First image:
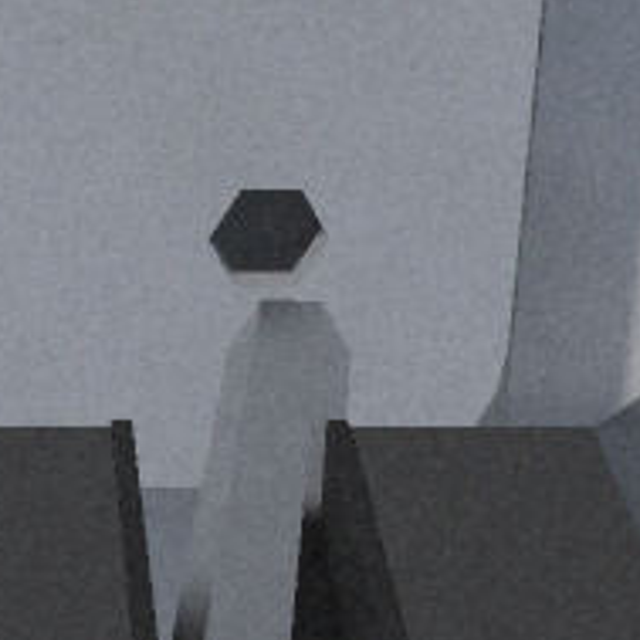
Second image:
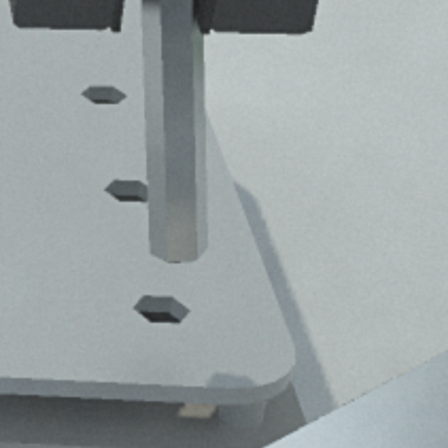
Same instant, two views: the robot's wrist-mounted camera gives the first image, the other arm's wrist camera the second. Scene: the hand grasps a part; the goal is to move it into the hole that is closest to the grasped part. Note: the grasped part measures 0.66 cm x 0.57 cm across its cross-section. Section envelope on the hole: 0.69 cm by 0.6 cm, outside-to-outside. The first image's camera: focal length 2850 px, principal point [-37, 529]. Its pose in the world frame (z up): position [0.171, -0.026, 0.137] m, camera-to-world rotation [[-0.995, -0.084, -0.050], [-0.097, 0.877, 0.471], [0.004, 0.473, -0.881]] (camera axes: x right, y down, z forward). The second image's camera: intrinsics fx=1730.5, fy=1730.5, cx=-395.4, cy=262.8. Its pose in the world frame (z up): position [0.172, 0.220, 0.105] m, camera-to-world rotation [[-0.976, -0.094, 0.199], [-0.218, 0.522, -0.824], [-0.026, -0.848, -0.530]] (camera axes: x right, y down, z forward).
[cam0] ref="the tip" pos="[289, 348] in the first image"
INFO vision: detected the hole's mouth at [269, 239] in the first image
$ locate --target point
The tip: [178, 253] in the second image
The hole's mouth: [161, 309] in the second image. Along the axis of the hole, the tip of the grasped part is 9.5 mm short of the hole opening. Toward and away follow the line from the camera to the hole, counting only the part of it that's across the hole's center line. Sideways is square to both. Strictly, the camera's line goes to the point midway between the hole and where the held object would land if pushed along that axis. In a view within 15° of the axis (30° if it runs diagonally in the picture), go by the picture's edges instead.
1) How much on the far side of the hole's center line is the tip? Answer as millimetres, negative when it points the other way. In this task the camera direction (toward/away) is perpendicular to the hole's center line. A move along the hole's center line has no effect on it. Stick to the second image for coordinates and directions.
-2.3

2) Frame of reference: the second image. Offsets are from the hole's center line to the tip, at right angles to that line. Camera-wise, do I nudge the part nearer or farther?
farther

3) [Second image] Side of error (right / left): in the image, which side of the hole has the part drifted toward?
Right

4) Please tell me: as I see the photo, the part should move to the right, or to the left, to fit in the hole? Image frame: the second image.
To the left
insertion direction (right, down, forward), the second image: [0.03, 0.85, 0.53]
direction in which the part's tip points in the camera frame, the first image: [0.14, -0.36, 0.92]

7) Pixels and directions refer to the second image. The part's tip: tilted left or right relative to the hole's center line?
right

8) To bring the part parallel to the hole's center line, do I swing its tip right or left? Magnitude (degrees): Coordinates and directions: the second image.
left, 10°
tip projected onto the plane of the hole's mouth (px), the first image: [272, 279]
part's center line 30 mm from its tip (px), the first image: [264, 550]

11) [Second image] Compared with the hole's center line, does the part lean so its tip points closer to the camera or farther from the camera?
closer

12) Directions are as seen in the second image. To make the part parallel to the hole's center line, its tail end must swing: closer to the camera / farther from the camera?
closer
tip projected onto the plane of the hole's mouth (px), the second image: [167, 320]
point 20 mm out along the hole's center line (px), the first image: [308, 391]
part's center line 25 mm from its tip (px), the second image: [173, 51]
